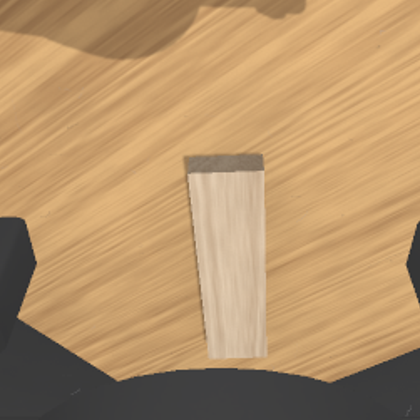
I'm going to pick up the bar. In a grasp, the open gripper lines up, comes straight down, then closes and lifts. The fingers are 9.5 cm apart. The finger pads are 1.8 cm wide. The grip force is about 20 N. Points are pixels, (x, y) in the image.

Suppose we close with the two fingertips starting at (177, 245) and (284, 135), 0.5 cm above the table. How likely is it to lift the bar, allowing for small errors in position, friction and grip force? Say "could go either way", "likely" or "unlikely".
could go either way
